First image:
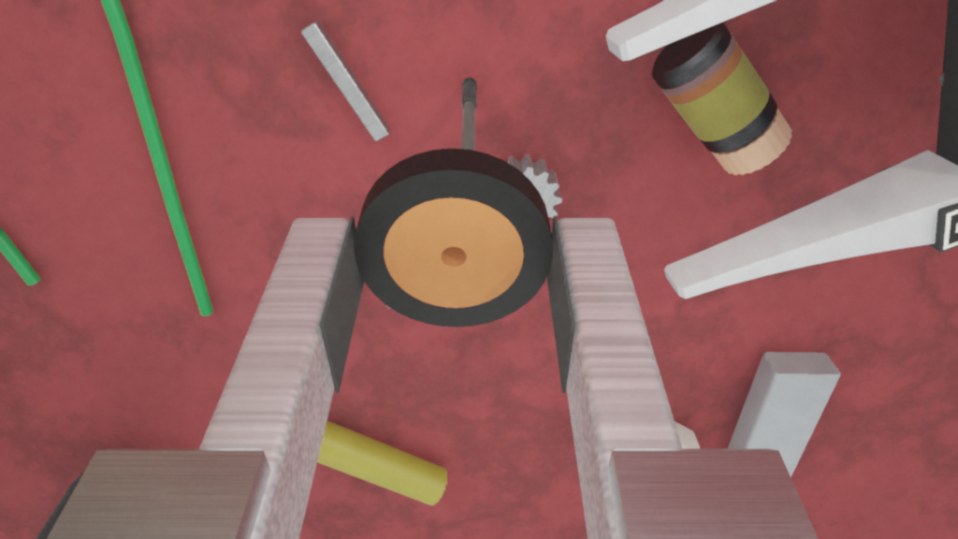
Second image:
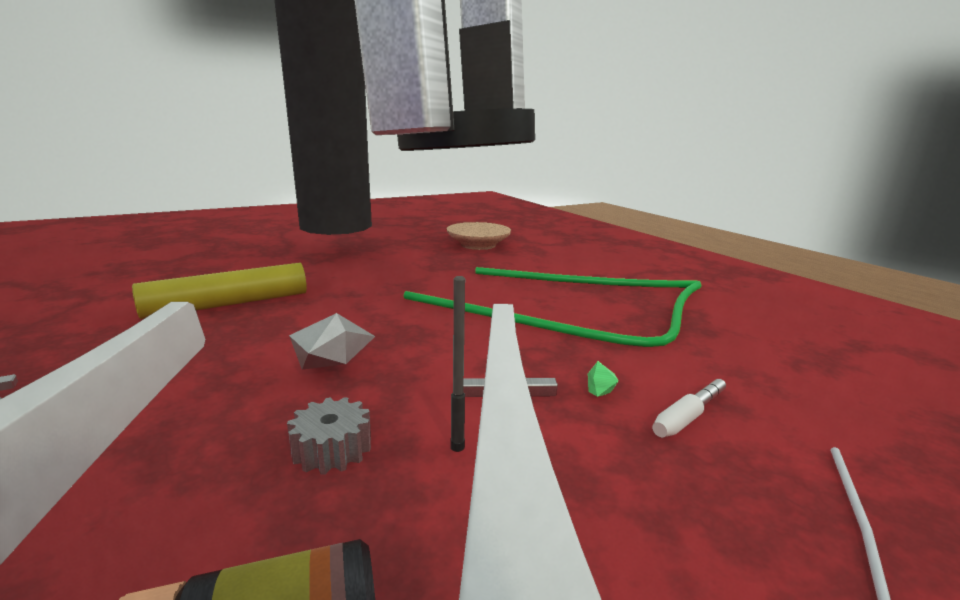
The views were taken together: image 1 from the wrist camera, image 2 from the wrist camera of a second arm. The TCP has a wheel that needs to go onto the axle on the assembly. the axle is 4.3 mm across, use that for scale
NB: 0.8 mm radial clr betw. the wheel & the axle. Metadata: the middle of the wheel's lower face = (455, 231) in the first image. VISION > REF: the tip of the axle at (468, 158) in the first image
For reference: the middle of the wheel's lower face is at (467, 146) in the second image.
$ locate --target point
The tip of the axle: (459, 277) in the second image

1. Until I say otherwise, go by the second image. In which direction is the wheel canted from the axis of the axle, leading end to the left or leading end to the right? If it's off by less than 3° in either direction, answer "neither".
Right
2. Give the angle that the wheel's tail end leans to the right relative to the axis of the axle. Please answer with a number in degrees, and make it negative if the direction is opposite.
-5
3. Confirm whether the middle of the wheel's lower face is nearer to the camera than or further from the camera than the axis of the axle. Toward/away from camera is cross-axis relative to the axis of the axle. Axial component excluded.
Further
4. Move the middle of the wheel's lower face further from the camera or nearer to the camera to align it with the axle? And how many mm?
Nearer, 2 mm
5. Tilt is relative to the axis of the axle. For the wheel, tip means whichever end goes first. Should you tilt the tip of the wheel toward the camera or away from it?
away
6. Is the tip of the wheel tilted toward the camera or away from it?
toward
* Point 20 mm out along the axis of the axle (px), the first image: (467, 187)
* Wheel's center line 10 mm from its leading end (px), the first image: (453, 256)
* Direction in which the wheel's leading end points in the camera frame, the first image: [0.00, -0.64, 0.77]
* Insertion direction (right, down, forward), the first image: [-0.01, -0.56, 0.83]
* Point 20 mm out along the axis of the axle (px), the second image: (460, 222)
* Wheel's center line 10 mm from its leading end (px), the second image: (464, 114)
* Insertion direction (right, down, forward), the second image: [-0.03, 0.93, 0.36]
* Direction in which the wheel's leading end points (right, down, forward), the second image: [0.06, 0.95, 0.31]
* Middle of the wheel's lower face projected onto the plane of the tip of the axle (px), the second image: (465, 275)
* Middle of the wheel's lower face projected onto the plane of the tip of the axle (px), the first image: (459, 156)
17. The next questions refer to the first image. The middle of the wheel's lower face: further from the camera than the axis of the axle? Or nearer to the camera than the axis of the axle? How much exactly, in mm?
Nearer, 1 mm
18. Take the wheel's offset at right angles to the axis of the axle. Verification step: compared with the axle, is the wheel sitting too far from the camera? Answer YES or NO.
NO
